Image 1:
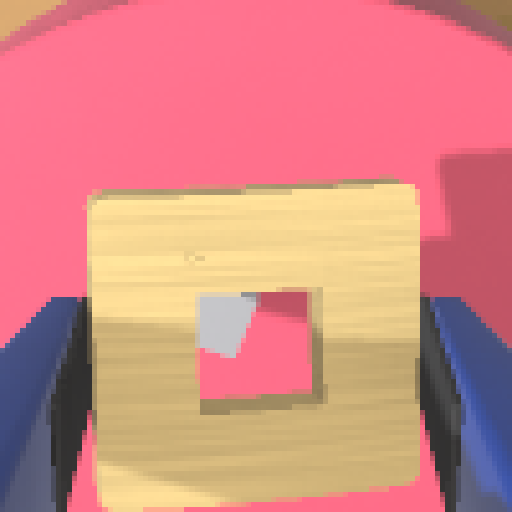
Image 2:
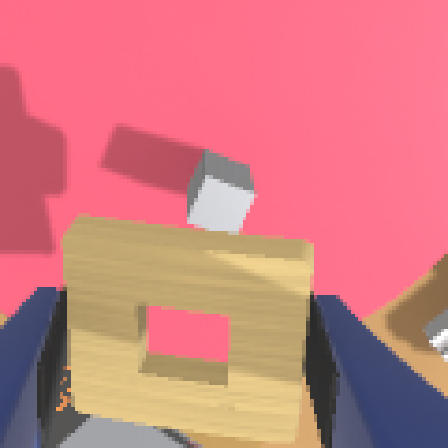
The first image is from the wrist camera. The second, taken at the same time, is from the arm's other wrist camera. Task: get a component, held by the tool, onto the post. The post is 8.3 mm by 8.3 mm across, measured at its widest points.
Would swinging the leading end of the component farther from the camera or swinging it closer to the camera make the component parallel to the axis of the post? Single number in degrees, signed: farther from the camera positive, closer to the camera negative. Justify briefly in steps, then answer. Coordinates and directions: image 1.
Leading end at (250, 339)
10 mm back along its center line: (272, 366)
If it were straight, that would be at (250, 386)
The difference has a component of 18.8 px closer to the camera
At about 9.4 px/mm, that's 18.8 / 9.4 = 2.0 mm
Its back end leans asin(2.0 / 10) = 12° that way, so its leading end points farther from the camera
Answer: -12
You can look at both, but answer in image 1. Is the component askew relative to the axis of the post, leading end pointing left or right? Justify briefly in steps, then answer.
Leading end at (250, 339)
10 mm back along its center line: (272, 366)
If it were straight, that would be at (250, 386)
The difference has a component of 21.3 px right
At about 11.06 px/mm, that's 21.3 / 11.06 = 1.9 mm
Its back end leans asin(1.9 / 10) = 11° that way, so its leading end points left
Answer: left
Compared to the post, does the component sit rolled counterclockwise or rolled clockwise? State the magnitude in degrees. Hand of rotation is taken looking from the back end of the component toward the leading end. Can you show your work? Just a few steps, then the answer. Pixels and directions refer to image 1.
Across its leading end, its midline runs from (89, 347) to (403, 325)
Matched to the post, that would run from (98, 293) to (394, 377)
So it's rolled about 20° counterclockwise
Answer: 20 deg counterclockwise
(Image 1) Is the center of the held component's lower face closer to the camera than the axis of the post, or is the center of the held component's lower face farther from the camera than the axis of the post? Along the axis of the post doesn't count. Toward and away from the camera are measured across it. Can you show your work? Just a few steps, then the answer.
Image 1: leading end at (250, 339), post at (212, 319)
Image 2: leading end at (190, 323), post at (220, 208)
Let g be the gap along the axis, d the offset away from image 1's camera, and s the offset to the right in image 1
s ≈ 4.1 mm
In image 1 it looks 1.7 mm out along the axis: 0.43 g + 0.9 d - 0.03 s = 1.7
In image 2 it looks 15.5 mm out along the axis: 0.33 g - 0.93 d - 0.17 s = 15.5
Solving: g = 23.4 mm, d = -9.1 mm
Answer: closer
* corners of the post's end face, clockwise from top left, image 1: (191, 278), (258, 301), (233, 359), (167, 337)
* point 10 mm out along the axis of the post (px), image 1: (209, 357)
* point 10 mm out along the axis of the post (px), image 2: (223, 230)
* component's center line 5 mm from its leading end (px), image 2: (182, 345)
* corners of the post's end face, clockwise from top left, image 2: (206, 175), (255, 194), (235, 239), (186, 221)
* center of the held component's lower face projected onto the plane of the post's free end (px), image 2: (190, 259)
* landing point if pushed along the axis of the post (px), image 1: (251, 251)
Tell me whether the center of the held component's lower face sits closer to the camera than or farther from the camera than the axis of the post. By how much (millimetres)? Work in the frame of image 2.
8.5 mm farther
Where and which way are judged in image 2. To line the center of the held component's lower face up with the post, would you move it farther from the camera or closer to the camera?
closer
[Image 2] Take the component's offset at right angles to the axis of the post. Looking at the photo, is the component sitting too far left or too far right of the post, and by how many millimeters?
Too far left, 5.2 mm
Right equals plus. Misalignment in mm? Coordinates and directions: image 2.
-5.2 mm
